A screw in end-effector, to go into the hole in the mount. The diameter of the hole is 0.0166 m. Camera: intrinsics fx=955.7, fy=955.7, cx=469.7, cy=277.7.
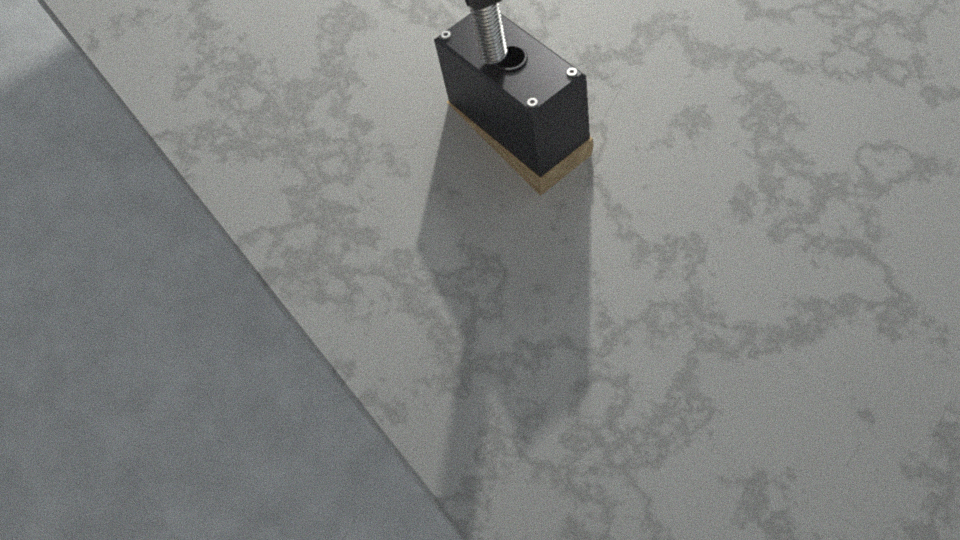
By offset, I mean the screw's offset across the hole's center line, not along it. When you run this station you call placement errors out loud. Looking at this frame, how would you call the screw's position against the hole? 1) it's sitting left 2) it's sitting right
1
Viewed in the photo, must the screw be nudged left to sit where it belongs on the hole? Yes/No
No
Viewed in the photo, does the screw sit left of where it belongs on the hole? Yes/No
Yes
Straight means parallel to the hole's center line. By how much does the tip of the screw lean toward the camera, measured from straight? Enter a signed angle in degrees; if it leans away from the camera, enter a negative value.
3°
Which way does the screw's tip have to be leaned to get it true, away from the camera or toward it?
Away
